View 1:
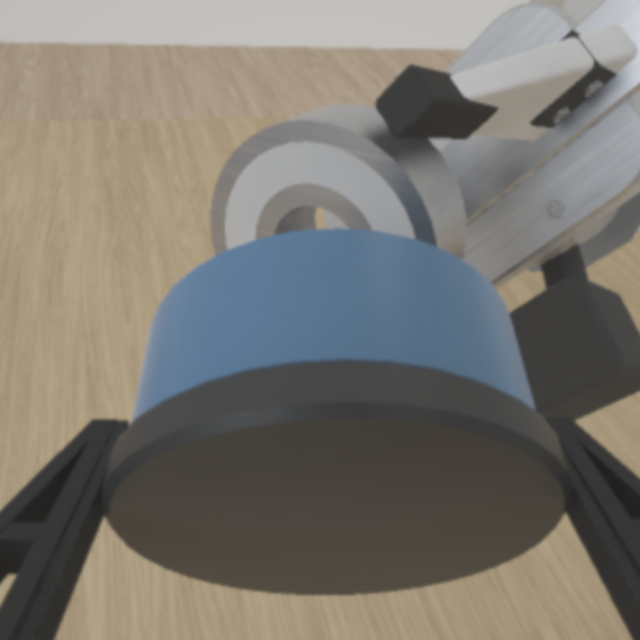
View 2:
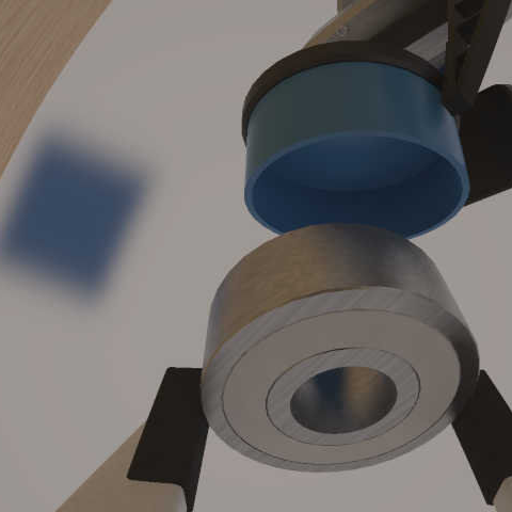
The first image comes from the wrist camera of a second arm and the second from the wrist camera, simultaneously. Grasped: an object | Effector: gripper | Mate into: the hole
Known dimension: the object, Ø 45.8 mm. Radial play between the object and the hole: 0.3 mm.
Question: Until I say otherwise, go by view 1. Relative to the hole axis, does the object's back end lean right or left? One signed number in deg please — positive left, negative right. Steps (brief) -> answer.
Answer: Leading end at (314, 253)
10 mm back along its center line: (339, 235)
If it were straight, that would be at (314, 216)
The difference has a component of 24.3 px right
At about 5.24 px/mm, that's 24.3 / 5.24 = 4.6 mm
Its back end leans asin(4.6 / 10) = 27° that way, so its leading end points left
Answer: -27
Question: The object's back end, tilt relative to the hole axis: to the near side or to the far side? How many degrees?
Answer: Far side, 22°
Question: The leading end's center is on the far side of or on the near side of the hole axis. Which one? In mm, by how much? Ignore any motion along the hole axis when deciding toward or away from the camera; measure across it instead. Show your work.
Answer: View 1: leading end at (314, 253), hole at (330, 363)
View 2: leading end at (331, 331), hole at (357, 201)
Let g be the gap along the axis, d the offset away from view 1's camera, and s the offset to the right in view 1
s ≈ -2.0 mm
In view 1 it looks 19.8 mm out along the axis: 0.81 g - 0.59 d - 0.01 s = 19.8
In view 2 it looks -6.2 mm across the axis (right is positive): -0.62 d + 0.79 s = -6.2
Solving: g = 29.8 mm, d = 7.5 mm
Answer: Far side, 7.5 mm
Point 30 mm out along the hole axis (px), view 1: (325, 220)
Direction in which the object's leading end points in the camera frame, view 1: [-0.46, 0.45, -0.76]
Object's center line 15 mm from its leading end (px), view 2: (342, 394)
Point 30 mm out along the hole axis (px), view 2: (365, 336)
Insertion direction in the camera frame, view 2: [0.02, -0.97, 0.25]
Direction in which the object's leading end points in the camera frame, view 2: [-0.01, -0.65, 0.76]
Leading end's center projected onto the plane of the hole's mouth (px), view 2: (327, 192)
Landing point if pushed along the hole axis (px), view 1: (317, 393)
